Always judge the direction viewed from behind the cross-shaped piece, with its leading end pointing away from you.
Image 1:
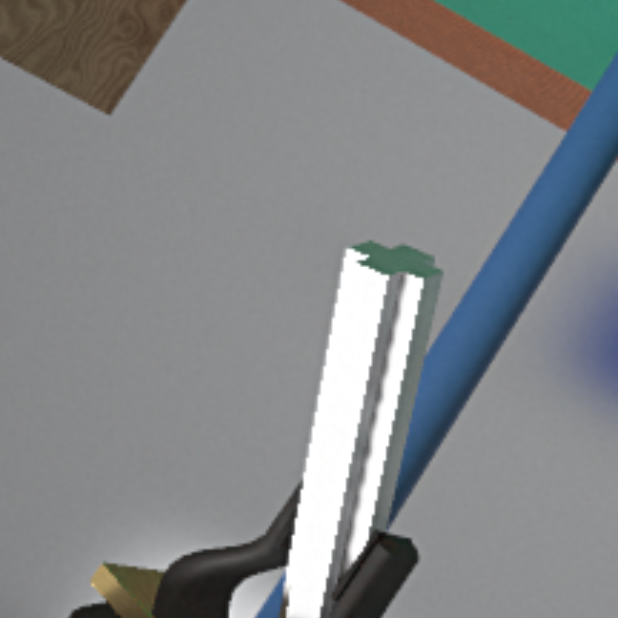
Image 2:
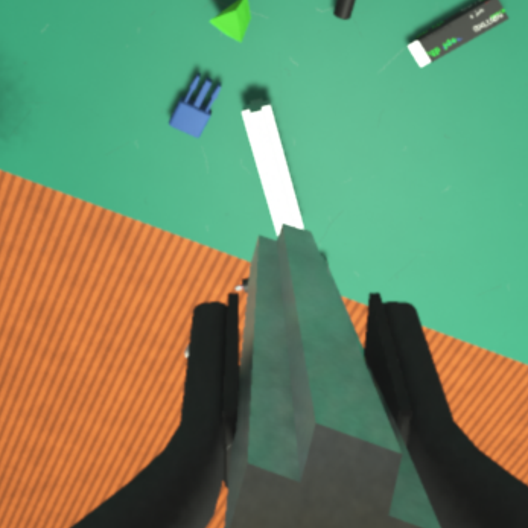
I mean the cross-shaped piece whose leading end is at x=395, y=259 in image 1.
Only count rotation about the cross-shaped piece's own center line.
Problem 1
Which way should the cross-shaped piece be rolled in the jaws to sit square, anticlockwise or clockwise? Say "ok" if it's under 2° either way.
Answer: Anticlockwise
